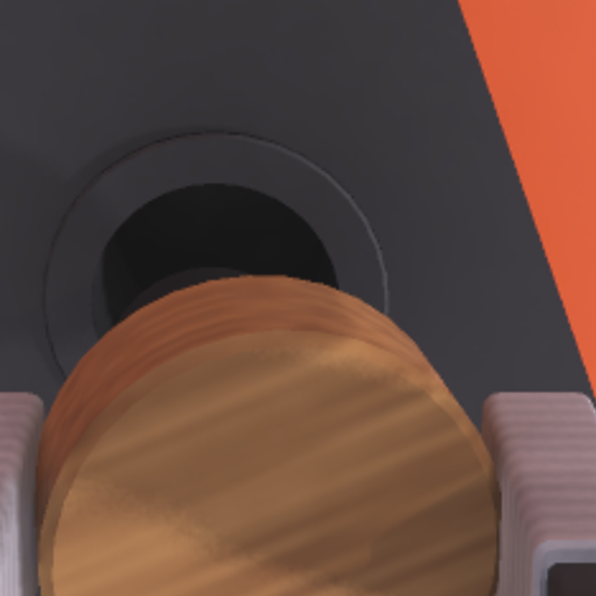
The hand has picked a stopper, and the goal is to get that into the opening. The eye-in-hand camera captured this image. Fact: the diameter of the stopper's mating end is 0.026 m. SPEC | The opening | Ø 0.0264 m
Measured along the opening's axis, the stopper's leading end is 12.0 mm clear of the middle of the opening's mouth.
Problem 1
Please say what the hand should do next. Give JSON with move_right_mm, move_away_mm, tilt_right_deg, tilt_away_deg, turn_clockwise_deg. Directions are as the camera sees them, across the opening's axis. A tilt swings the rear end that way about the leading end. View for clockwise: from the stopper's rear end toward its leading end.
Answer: {"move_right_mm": 0.2, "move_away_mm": -2.8, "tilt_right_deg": -9, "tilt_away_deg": 0, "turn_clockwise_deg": 0}

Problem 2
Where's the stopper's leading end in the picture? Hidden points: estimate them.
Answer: (208, 366)

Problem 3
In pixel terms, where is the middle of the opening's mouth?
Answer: (215, 304)

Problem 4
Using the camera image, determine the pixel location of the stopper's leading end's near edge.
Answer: (217, 267)

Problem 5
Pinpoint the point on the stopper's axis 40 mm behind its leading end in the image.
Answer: (270, 539)

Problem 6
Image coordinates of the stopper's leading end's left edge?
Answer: (104, 363)

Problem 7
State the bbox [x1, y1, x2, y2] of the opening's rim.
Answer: [91, 183, 339, 421]

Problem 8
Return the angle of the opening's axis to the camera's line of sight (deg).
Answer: 17°

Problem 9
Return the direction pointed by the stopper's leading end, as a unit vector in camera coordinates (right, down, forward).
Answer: [-0.15, -0.23, 0.96]

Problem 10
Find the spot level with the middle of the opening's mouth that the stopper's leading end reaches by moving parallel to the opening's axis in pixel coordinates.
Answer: (211, 329)

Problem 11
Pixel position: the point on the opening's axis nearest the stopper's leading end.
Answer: (212, 339)

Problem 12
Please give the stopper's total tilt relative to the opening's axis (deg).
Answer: 9°
